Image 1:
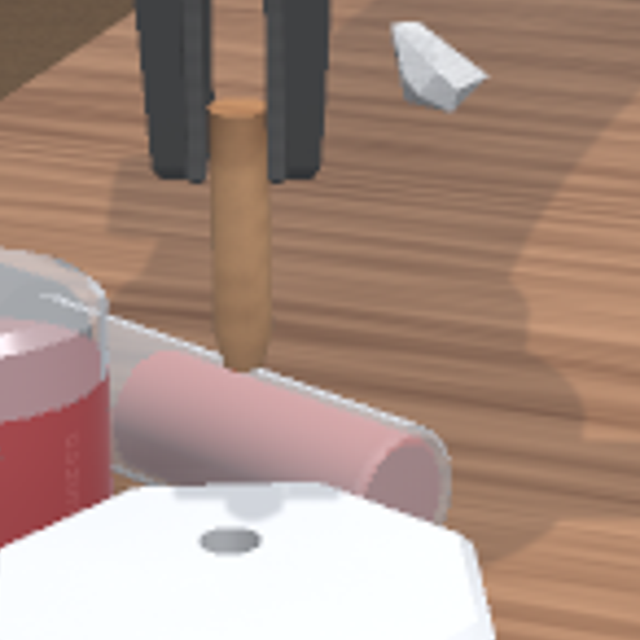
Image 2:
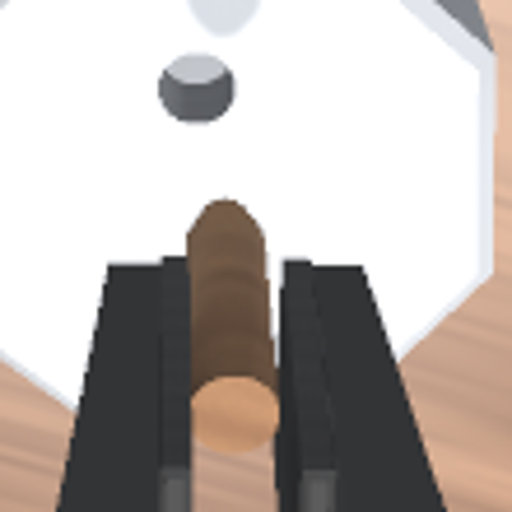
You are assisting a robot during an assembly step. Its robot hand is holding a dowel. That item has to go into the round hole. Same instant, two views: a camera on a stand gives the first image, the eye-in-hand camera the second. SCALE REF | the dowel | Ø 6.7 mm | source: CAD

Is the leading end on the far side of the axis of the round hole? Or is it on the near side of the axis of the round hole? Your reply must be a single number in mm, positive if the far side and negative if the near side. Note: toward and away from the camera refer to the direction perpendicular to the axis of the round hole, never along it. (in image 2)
2.3
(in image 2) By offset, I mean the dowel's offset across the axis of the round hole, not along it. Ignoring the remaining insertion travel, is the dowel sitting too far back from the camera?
Yes.
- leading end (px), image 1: (243, 364)
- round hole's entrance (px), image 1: (230, 540)
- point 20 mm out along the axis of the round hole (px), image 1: (226, 375)
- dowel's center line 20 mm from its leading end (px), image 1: (240, 194)
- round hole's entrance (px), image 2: (196, 88)
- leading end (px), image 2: (224, 222)
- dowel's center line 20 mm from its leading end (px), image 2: (230, 344)
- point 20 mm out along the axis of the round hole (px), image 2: (199, 186)
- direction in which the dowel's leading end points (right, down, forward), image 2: [-0.01, -0.54, 0.84]
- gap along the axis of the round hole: 22.3 mm
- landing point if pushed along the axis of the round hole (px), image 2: (219, 111)
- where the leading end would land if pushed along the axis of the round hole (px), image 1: (247, 549)
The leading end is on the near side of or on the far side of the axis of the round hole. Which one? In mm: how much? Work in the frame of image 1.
2.3 mm to the near side
